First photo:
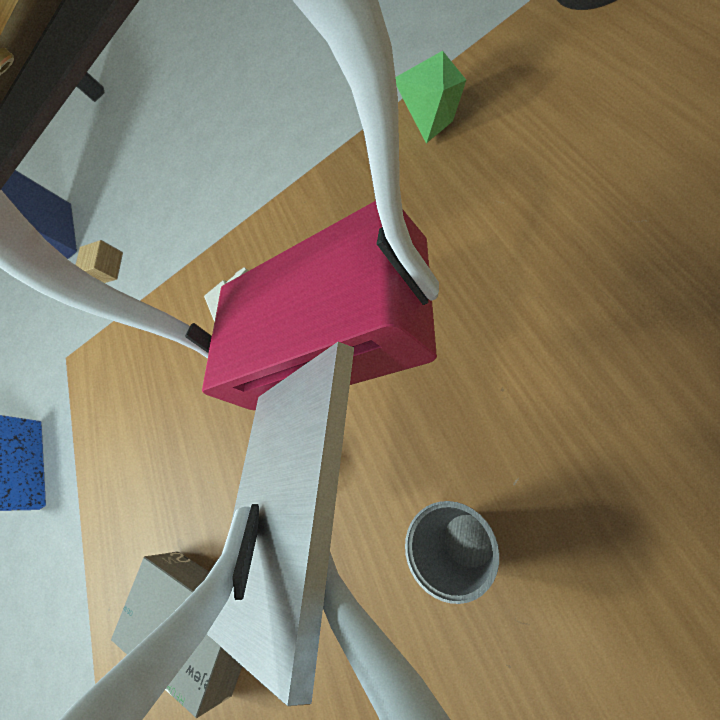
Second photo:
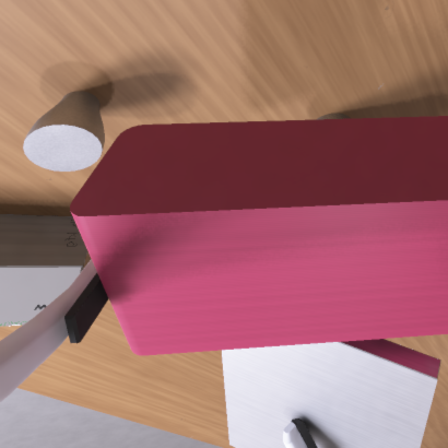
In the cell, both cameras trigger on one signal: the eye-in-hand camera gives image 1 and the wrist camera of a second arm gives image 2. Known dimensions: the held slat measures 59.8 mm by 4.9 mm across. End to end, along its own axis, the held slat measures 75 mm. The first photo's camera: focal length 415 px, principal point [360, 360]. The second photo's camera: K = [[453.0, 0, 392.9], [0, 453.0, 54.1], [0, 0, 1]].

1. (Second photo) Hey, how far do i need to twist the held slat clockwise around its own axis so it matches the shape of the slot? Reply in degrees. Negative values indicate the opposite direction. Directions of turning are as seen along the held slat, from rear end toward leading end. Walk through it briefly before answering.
Across its leading end, its midline runs from [222, 288] to [439, 369]
Matched to the slot, that would run from [202, 328] to [439, 325]
So it's rolled about 21° counterclockwise
Answer: 21
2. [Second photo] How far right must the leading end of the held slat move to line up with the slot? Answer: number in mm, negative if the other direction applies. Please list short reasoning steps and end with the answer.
Leading end at [325, 326], slot at [320, 315]
Gap along the axis ≈ 3.0 mm
Pushed straight in, it lands at [324, 319]
Its miss has a component of 3.7 px right
Scale that way ≈ 4.06 px/mm
Offset = 3.7 / 4.06 = 0.9 mm
Answer: -0.9
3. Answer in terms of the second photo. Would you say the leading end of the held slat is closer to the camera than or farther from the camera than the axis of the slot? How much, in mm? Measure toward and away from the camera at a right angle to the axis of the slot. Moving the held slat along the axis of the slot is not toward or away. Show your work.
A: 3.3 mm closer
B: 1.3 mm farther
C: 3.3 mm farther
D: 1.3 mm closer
The second photo: leading end at [325, 326], slot at [320, 315]
The first photo: leading end at [298, 376], slot at [298, 369]
Let g be the gap along the axis, d the offset away from the second photo's camera, and s the offset to the right in the second photo
s ≈ 0.9 mm
In the second photo it looks 2.7 mm out along the axis: 0.53 g - 0.85 d + 0.01 s = 2.7
In the first photo it looks 2.1 mm out along the axis: 0.91 g + 0.32 d - 0.25 s = 2.1
Solving: g = 3.0 mm, d = -1.3 mm
Answer: D
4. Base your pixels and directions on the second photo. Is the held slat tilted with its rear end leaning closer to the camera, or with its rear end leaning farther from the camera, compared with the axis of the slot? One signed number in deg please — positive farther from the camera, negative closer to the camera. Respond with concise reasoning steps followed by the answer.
Leading end at [325, 326]
50 mm back along its center line: [317, 432]
If it were straight, that would be at [332, 423]
The difference has a component of 5.9 px closer to the camera
At about 3.87 px/mm, that's 5.9 / 3.87 = 1.5 mm
Its rear end leans asin(1.5 / 50) = 2° that way, so its leading end points farther from the camera
Answer: -2
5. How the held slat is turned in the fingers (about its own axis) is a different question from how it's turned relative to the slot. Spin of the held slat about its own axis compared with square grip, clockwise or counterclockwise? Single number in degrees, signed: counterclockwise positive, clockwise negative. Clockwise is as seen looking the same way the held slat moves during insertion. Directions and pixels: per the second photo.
-28
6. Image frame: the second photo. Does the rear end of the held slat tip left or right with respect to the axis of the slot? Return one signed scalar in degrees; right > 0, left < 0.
-5
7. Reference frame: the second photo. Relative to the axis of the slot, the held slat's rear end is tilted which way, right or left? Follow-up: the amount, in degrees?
5° left
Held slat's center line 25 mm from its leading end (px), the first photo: [284, 455]
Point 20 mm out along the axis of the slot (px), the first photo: [294, 429]
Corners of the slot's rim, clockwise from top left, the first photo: [231, 387], [371, 340], [381, 347], [243, 391]
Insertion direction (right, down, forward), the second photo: [0.03, -0.88, -0.48]
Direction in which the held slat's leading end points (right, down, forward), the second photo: [0.11, -0.90, -0.43]
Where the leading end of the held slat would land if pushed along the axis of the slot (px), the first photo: [298, 367]
